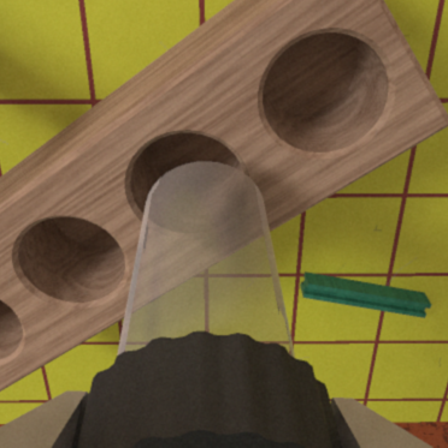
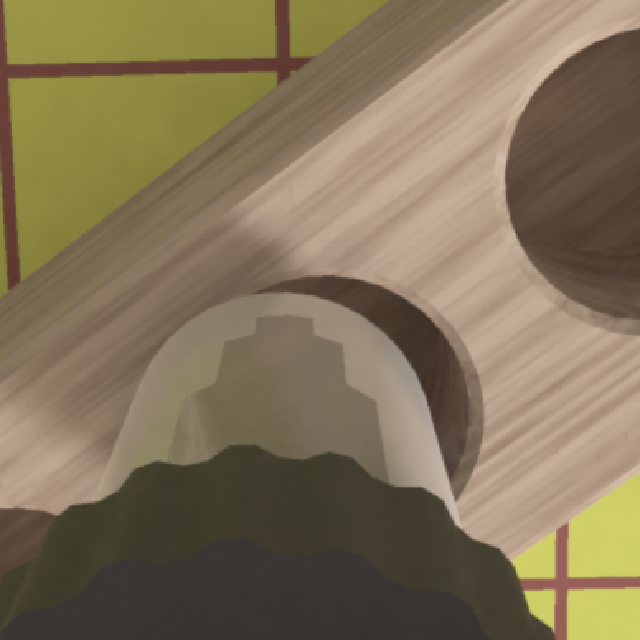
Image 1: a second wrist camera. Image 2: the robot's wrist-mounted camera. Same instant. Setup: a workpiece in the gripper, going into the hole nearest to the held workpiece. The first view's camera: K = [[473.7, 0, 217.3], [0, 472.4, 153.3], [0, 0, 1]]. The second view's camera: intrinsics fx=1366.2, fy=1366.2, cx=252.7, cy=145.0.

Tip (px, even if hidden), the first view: (205, 210)
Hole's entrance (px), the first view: (187, 188)
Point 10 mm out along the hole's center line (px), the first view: (185, 208)
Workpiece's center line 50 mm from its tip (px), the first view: (206, 403)
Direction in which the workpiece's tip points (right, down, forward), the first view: [-0.03, -0.47, 0.88]
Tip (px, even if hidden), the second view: (280, 436)
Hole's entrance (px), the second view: (325, 420)
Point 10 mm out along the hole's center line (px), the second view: (329, 460)
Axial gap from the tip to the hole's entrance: 8.2 mm
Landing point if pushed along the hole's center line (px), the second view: (279, 404)
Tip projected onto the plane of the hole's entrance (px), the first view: (205, 194)
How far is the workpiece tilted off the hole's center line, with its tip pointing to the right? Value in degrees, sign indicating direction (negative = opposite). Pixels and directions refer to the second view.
+1
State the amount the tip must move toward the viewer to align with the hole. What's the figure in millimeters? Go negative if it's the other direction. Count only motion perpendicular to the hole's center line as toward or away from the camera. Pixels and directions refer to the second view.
-1.9
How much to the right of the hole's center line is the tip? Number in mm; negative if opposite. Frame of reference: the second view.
-4.5
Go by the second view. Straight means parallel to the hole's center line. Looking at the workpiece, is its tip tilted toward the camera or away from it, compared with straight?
away
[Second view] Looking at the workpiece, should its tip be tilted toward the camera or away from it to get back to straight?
toward
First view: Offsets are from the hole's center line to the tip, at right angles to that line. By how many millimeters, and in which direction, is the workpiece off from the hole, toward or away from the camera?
1.4 mm away from the camera
